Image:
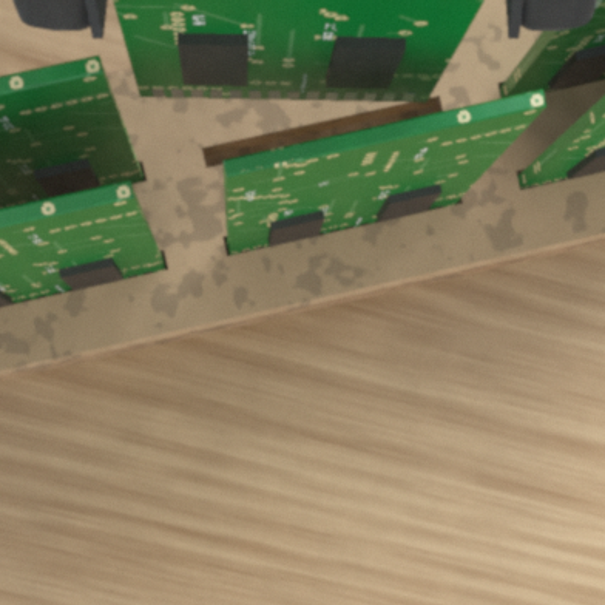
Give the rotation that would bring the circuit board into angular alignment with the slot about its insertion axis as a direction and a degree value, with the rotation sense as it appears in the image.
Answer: anticlockwise 13 deg

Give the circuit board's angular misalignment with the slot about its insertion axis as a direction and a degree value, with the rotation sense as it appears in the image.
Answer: clockwise 13 deg

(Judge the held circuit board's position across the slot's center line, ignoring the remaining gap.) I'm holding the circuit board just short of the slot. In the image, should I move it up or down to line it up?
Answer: up

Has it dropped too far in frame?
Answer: Yes

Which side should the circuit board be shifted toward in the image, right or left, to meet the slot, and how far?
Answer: Right, 6.0 mm
